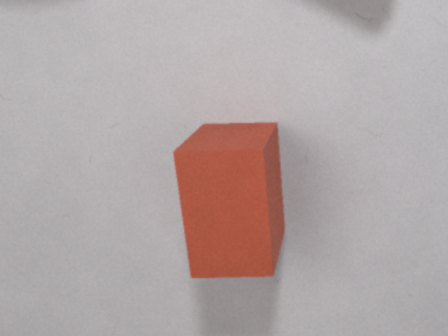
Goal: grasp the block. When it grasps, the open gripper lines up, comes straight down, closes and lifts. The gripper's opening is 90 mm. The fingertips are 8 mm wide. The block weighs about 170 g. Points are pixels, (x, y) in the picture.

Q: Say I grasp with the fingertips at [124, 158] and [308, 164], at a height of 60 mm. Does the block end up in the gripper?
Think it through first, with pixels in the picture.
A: Way in: clear.
The fingers overlap it by 4 mm from their tips.
Width at the pads: 43 mm
Once gripped, the pads press on it about 5° from head-on.
Weight: about 170 g
Center of mass: [236, 196], 28 mm horizontally from the middle of where it's gripped
The pads can hold that.
Answer: Yes.
